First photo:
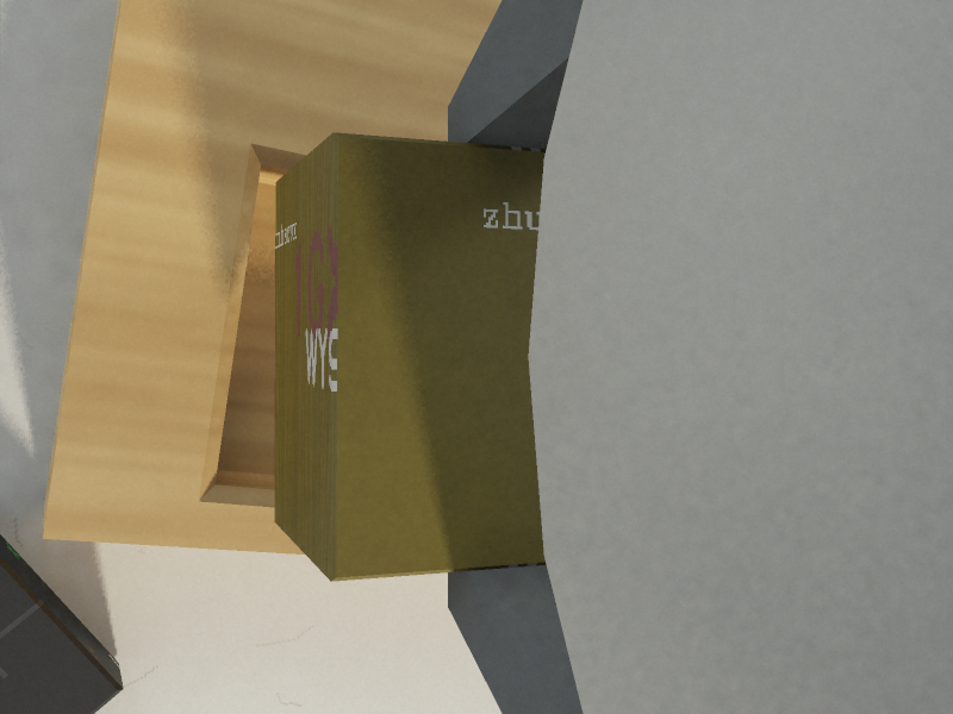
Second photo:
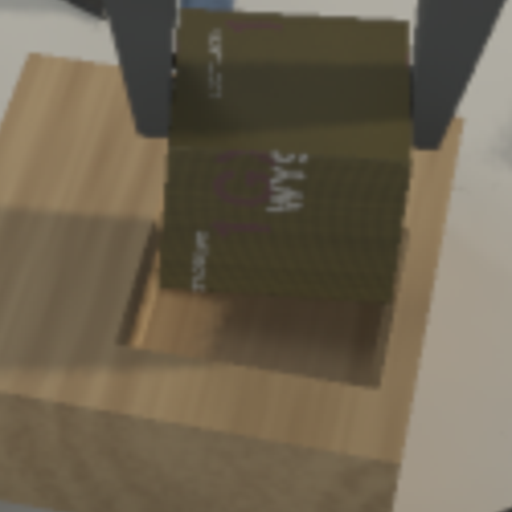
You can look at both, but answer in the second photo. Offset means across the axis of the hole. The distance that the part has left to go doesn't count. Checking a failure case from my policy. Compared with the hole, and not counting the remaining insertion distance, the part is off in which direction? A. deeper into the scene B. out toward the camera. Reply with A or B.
A

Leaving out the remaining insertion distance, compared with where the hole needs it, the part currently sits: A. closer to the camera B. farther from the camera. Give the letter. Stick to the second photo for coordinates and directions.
B

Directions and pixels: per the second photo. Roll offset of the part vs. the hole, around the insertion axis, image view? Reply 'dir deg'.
ccw 8

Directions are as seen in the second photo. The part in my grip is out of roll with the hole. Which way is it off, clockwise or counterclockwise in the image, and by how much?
Counterclockwise, by 8°.

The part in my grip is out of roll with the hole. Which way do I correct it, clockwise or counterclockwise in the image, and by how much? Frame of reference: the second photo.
Clockwise, by 8°.

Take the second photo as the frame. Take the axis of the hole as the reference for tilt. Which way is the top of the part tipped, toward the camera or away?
toward

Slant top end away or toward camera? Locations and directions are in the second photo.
away
